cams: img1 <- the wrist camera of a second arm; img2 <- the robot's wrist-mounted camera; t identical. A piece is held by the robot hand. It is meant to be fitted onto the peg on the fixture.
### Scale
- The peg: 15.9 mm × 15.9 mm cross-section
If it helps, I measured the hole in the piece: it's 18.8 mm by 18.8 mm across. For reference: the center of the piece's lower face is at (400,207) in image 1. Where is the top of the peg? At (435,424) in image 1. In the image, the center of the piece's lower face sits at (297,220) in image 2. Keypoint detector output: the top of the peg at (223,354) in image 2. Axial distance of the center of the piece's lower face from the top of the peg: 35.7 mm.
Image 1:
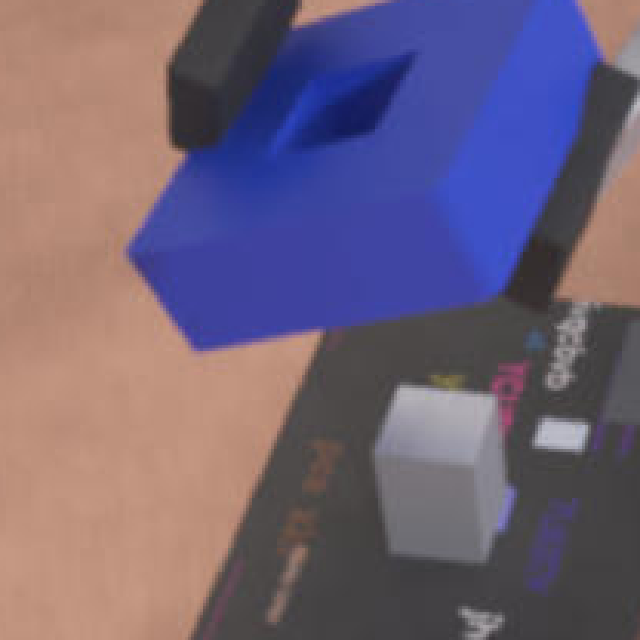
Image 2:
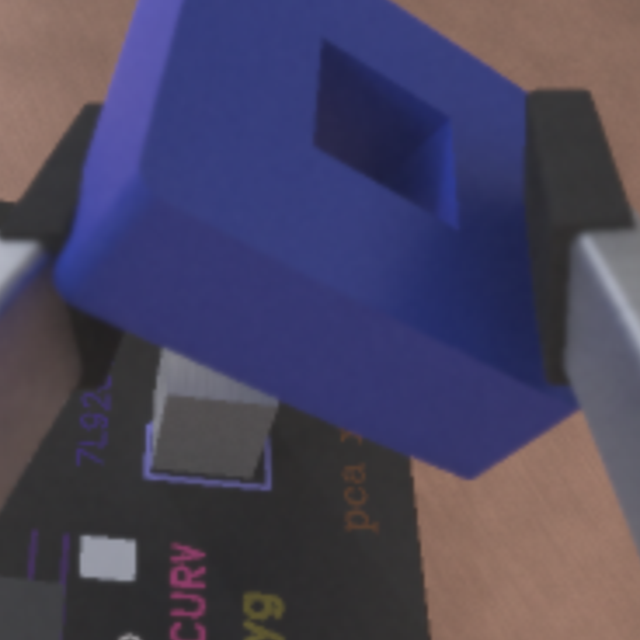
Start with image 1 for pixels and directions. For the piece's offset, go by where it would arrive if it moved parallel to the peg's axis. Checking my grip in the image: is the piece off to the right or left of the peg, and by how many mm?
Left, 1 mm

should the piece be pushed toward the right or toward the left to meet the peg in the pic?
toward the right

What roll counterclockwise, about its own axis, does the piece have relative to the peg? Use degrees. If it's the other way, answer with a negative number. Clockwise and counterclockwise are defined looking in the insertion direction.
-5

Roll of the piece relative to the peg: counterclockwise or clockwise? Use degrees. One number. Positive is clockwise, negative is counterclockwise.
+5

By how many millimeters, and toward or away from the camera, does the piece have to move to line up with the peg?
6 mm toward the camera.

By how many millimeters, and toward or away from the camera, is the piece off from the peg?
6 mm away from the camera.

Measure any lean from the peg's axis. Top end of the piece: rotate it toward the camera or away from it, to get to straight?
Toward

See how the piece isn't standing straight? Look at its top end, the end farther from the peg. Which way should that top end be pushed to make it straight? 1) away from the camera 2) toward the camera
2

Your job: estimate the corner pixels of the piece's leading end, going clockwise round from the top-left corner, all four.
(318,131), (612,59), (499,299), (187,356)

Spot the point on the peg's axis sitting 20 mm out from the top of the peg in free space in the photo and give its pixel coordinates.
(422,321)

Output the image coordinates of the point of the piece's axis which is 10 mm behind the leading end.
(366,149)

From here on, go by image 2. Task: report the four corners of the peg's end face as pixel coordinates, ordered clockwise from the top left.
(172,303), (276,317), (278,406), (166,394)

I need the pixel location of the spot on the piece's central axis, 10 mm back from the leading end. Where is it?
(347,169)

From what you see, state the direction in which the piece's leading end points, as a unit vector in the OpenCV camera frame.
[-0.64, 0.58, 0.51]

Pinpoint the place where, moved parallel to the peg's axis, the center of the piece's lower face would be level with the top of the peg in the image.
(243,386)

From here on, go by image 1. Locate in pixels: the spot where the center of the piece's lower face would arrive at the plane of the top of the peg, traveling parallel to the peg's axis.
(426,400)

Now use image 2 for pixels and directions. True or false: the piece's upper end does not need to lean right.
true

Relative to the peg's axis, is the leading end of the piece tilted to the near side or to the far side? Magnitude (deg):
5 degrees to the near side

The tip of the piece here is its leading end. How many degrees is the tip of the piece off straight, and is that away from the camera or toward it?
5°, toward the camera
